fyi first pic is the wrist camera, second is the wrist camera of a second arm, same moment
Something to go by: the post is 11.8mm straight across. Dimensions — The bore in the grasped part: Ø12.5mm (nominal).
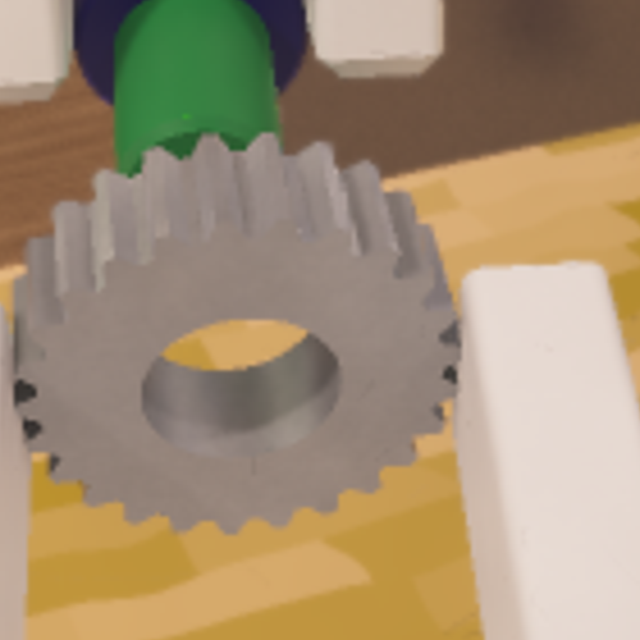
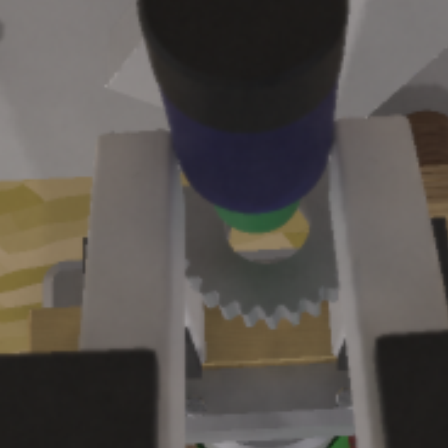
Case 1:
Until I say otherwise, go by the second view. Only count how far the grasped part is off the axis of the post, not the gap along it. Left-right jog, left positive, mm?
1 mm

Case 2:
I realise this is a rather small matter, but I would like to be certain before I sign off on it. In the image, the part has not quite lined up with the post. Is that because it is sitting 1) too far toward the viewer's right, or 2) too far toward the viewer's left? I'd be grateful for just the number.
1

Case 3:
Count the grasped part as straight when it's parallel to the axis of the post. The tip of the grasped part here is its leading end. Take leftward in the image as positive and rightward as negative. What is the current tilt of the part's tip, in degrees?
3°

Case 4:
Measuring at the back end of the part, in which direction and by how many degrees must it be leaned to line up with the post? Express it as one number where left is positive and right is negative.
+3°
